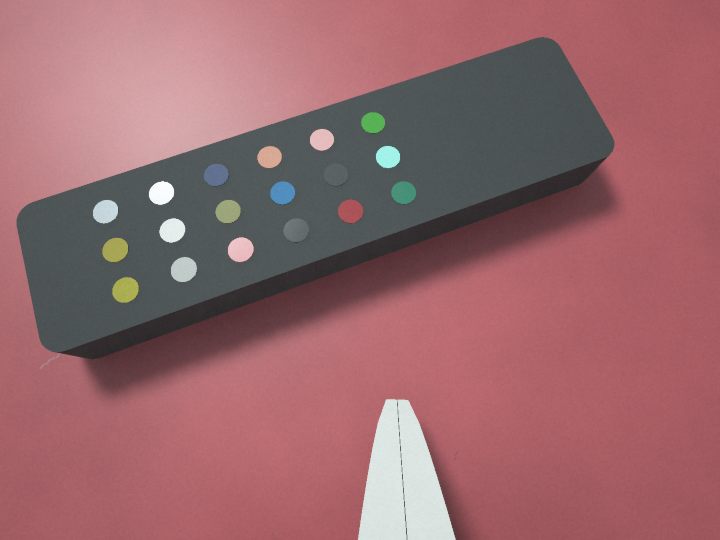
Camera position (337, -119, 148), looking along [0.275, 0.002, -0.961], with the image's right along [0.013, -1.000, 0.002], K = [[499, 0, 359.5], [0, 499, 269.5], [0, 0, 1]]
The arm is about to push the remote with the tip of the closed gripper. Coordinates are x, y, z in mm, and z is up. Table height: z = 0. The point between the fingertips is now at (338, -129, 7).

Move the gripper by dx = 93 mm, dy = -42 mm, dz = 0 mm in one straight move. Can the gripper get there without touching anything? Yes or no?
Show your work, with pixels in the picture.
Path of the gripper's tip: (396, 406) to (525, 110)
Height above the table: 7 mm to 7 mm
After 60 mm, a finger hits the remote at (470, 211).
Answer: No
